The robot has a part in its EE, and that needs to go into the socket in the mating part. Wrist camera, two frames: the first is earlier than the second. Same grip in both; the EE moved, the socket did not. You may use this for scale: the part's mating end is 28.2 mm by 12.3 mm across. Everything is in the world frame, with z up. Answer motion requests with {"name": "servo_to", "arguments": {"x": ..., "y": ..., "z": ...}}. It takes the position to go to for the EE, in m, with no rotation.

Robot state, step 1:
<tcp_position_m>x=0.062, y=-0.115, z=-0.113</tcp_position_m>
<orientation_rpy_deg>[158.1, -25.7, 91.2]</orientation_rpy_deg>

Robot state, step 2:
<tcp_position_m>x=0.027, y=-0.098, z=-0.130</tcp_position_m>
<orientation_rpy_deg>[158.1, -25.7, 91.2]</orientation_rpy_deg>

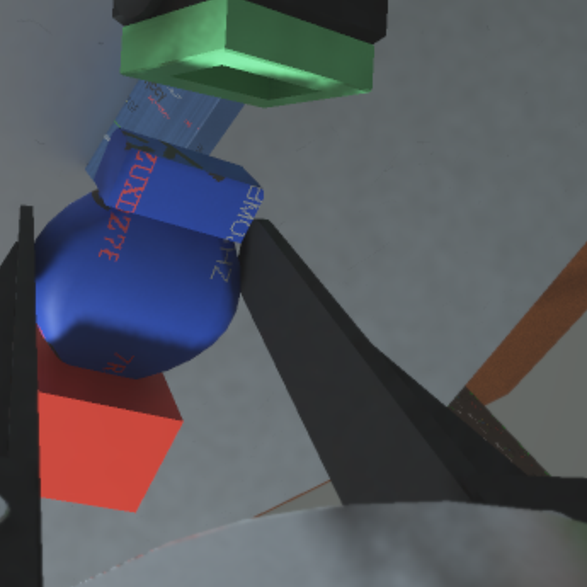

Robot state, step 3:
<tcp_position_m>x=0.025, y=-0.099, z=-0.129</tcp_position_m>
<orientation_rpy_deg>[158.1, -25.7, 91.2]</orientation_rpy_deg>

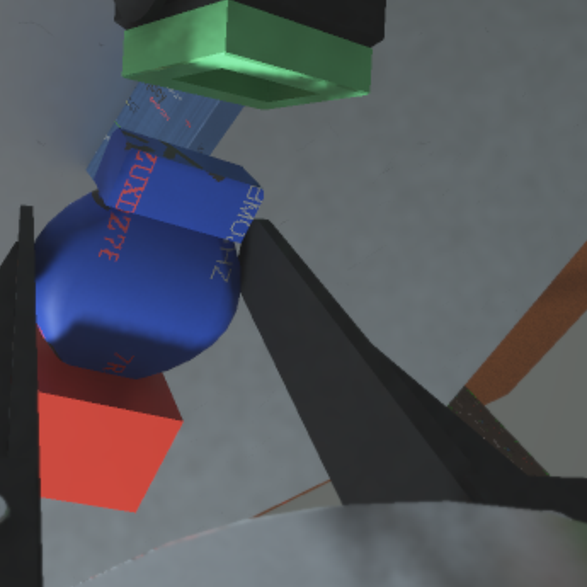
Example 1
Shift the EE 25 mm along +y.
{"name": "servo_to", "arguments": {"x": 0.025, "y": -0.074, "z": -0.129}}
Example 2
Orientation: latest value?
[158.1, -25.7, 91.2]
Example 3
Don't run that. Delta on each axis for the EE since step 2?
x=-0.002, y=-0.001, z=0.001
